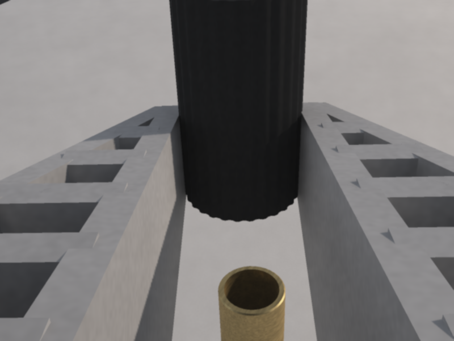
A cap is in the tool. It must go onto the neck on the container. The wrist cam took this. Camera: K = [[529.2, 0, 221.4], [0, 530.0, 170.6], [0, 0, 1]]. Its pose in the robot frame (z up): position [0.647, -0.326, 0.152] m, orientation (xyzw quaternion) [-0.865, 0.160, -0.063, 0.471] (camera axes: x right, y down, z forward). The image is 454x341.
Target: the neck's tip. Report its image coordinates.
(251, 288)
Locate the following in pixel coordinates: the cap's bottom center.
(241, 188)
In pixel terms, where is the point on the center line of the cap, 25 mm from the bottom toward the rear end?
(238, 18)
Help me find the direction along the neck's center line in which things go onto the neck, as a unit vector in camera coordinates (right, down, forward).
[0.04, 0.84, 0.55]
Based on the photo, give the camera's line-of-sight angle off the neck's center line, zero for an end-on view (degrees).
44 deg
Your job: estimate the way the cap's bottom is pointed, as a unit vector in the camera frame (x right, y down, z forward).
[0.04, 0.86, 0.52]
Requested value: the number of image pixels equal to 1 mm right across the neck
5.7
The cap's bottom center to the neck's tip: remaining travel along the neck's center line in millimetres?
23 mm
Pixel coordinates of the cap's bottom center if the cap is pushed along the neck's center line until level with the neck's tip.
(244, 296)
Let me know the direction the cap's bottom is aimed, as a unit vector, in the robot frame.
[-0.02, -0.03, -1.00]
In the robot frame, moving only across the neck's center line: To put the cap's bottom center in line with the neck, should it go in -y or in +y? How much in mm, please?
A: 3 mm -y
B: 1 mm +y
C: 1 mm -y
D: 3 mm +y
B
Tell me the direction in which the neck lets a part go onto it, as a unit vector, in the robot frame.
[0.00, 0.00, -1.00]
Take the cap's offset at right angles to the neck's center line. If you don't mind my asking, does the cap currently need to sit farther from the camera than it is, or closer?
farther
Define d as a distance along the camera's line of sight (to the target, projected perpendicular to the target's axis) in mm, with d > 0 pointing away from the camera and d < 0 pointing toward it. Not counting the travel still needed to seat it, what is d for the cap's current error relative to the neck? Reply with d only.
-2
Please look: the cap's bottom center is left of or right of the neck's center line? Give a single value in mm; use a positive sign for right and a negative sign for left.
-1
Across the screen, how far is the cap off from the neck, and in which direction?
1 mm to the left
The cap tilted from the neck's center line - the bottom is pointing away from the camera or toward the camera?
toward
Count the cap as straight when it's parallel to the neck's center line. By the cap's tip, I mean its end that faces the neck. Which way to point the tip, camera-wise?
Away from the camera.
